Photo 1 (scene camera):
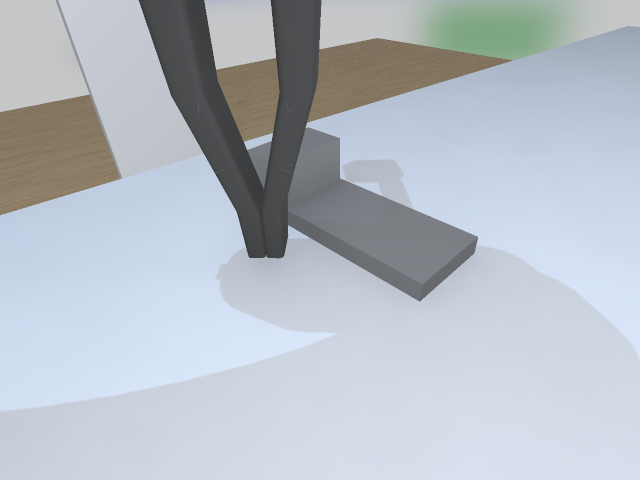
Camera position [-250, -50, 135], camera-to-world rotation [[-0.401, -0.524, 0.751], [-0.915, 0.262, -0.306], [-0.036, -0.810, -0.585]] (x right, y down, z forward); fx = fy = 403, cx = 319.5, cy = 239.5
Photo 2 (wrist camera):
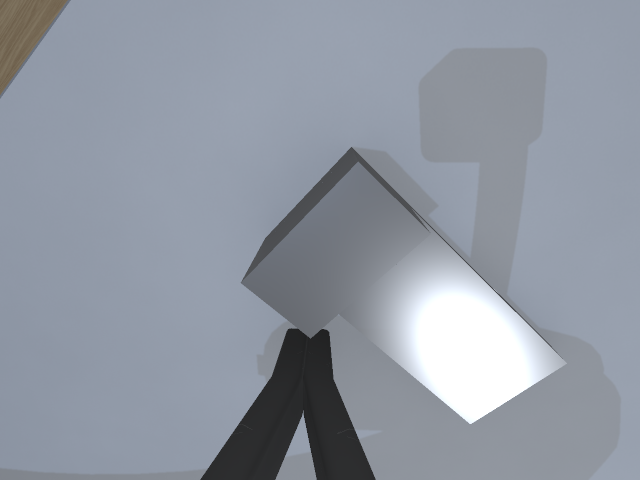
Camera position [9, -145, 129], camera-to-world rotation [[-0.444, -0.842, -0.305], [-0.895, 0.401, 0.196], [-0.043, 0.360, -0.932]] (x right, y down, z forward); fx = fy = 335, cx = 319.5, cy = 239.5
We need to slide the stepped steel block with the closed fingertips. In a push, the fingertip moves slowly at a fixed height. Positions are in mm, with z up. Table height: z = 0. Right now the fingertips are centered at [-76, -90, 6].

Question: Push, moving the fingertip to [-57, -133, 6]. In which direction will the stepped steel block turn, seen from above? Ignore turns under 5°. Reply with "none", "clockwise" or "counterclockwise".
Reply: none

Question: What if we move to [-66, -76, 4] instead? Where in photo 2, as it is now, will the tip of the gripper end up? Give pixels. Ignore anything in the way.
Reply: [271, 340]

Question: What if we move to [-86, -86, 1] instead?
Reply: [311, 360]

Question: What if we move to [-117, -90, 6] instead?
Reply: [346, 411]

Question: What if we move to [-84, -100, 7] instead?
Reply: [334, 357]
